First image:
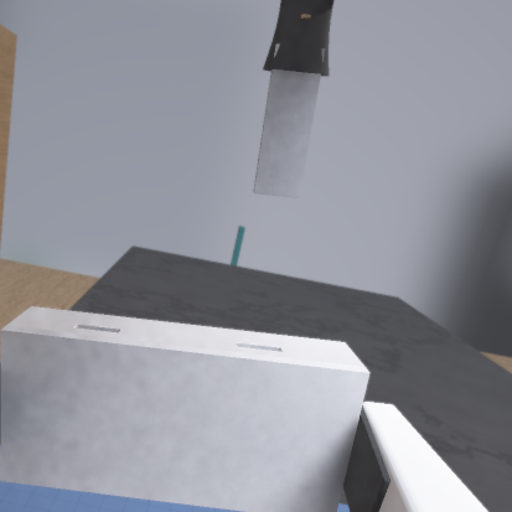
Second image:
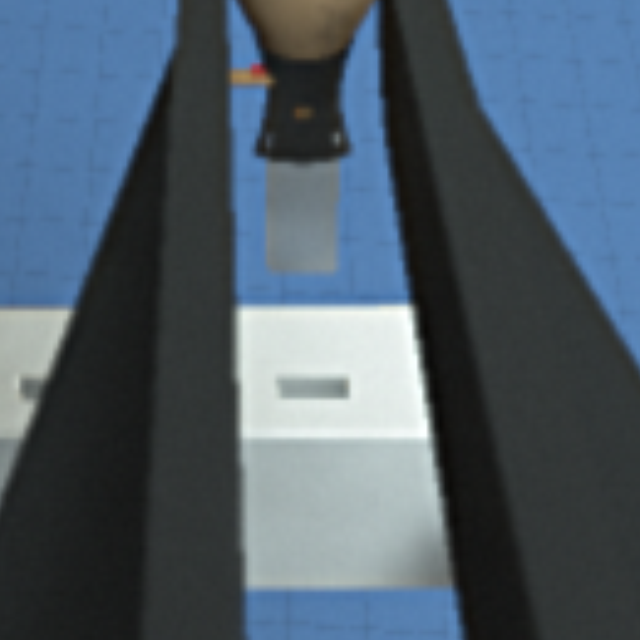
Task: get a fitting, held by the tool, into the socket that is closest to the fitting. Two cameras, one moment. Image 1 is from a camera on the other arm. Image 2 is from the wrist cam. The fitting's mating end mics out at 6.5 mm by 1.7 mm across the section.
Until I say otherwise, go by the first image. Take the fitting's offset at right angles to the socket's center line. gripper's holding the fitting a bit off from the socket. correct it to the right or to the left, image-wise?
to the right

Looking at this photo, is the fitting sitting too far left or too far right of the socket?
It's sitting too far left.

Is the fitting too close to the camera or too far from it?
Too close

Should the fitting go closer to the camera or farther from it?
Farther
